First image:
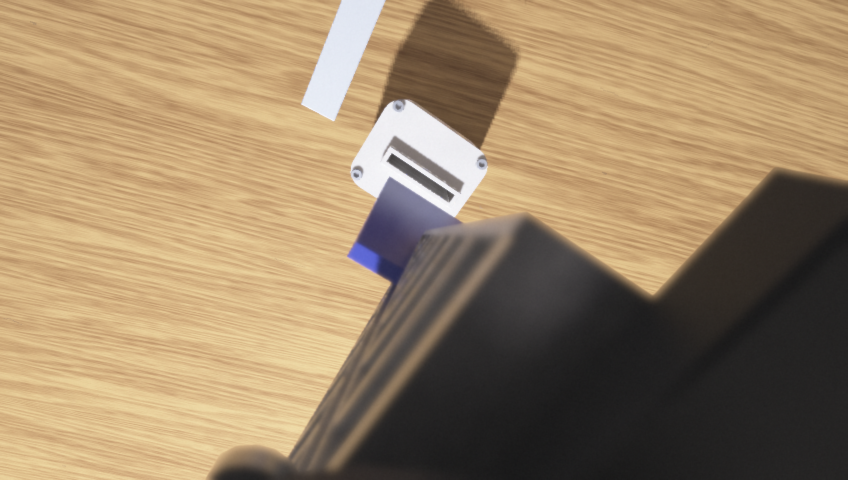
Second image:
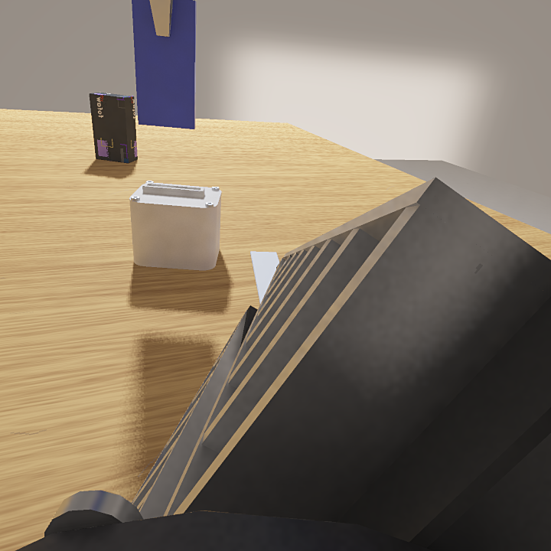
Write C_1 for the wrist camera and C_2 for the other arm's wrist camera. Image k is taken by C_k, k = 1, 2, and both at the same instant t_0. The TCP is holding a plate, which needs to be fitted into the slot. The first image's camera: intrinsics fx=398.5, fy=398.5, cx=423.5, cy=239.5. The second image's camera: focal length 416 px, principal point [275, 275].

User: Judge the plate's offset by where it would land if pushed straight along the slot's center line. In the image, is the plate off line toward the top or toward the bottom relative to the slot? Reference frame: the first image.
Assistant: Toward the bottom
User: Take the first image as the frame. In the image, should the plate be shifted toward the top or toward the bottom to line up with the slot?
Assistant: Toward the top
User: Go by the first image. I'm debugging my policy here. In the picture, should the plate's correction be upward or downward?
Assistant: Upward
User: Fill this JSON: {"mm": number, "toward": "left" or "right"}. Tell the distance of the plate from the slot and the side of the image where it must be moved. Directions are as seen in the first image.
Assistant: {"mm": 3, "toward": "left"}
